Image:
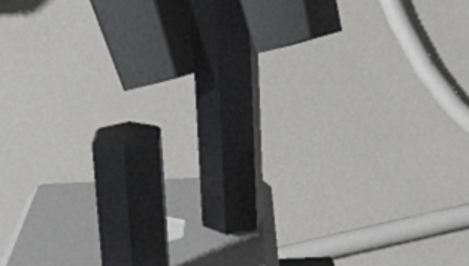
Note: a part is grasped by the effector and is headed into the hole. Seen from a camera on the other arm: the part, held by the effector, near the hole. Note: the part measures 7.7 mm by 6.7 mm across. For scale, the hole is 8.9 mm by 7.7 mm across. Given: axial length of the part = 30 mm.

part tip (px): [233, 223]
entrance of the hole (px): [149, 229]
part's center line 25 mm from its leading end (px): [224, 19]

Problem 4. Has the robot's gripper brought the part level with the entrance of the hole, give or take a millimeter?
yes
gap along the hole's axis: 1 mm
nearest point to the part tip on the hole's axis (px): [149, 224]
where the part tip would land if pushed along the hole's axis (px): [233, 228]

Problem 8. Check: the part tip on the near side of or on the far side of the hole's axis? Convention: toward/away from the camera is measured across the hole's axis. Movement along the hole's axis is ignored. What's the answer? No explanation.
near side

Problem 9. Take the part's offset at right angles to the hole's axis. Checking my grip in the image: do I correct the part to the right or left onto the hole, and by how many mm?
Left, 10 mm

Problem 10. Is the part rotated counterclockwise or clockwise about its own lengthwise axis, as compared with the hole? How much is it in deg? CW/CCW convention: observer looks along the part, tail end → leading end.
clockwise, 14°

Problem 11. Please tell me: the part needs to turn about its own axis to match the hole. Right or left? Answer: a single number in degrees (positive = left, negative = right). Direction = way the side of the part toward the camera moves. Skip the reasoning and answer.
-14
